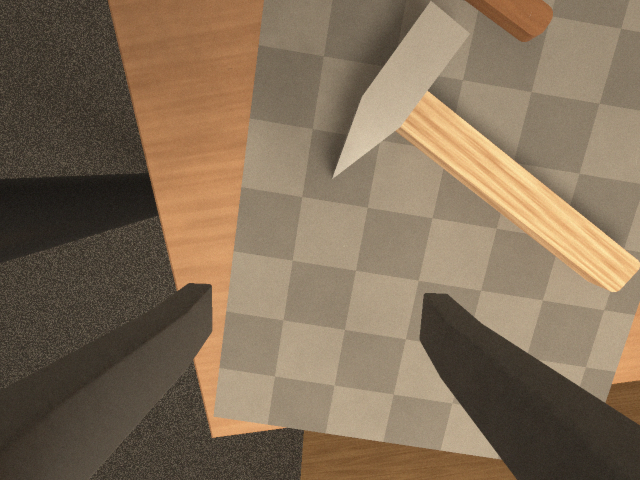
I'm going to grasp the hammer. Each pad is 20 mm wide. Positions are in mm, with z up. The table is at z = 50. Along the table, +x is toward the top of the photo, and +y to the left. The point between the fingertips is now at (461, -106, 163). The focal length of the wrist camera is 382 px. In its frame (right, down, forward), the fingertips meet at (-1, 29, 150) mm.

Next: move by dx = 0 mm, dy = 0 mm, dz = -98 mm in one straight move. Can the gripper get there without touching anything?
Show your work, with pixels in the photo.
Path of the gripper's tip: (316, 313) to (319, 255)
Height above the table: 113 mm to 15 mm
Nothing is in the way.
Answer: Yes.

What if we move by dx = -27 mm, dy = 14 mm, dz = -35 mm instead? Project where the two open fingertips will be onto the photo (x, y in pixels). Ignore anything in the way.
(207, 334) and (372, 340)

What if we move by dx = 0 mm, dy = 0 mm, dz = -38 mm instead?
(234, 280) and (401, 286)

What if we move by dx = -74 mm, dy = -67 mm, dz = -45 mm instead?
(366, 407) and (516, 413)

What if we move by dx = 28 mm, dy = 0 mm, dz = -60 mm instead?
(241, 217) and (395, 224)
